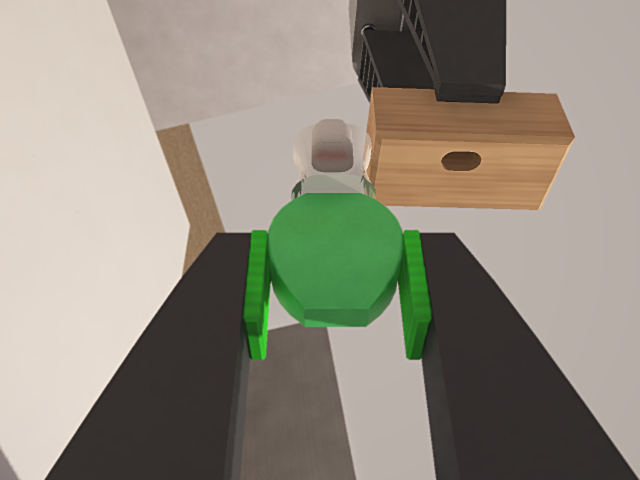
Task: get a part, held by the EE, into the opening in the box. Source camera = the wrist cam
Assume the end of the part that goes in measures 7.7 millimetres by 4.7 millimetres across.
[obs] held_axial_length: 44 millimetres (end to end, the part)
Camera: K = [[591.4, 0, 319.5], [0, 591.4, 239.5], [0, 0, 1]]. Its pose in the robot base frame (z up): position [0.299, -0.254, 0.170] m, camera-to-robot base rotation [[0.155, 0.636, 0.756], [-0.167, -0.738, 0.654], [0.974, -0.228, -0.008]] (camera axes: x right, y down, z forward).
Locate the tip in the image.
[331, 126]

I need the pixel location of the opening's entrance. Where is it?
[461, 161]

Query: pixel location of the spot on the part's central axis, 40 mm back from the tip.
[335, 296]

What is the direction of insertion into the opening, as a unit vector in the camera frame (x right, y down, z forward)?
[0.00, -0.77, 0.64]

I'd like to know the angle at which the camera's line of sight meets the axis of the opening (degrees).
44°

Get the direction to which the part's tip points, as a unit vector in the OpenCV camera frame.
[0.00, -0.77, 0.64]

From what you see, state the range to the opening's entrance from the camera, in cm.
13.1 cm

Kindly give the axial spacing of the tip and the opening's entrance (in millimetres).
3.2 mm

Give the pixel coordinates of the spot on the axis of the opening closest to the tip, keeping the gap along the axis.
[463, 171]

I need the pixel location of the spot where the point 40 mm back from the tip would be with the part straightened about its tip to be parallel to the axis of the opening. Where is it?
[335, 296]

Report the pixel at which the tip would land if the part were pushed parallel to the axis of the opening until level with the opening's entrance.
[331, 115]

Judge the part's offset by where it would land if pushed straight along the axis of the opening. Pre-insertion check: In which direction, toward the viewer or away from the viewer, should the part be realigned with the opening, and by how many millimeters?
Away from the viewer, 17.6 mm

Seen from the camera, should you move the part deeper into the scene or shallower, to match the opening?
Deeper

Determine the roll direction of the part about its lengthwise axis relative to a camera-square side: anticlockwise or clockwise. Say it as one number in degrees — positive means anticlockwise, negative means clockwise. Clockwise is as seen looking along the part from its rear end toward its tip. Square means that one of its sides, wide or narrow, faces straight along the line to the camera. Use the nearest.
-2

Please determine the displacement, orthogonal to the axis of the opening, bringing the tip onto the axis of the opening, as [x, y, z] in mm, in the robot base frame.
[16.4, -4.2, 25.3]

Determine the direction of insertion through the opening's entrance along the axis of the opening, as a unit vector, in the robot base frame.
[0.00, 0.99, 0.17]

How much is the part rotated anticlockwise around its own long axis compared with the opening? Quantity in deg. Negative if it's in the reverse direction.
3

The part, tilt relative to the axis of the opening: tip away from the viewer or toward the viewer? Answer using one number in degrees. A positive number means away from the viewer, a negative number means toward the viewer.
0

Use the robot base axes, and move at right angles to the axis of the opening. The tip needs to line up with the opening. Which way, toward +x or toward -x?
+x

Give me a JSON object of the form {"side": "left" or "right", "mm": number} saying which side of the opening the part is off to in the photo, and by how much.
{"side": "left", "mm": 24.9}

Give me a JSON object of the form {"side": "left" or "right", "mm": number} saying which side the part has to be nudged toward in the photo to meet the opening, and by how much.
{"side": "right", "mm": 24.9}
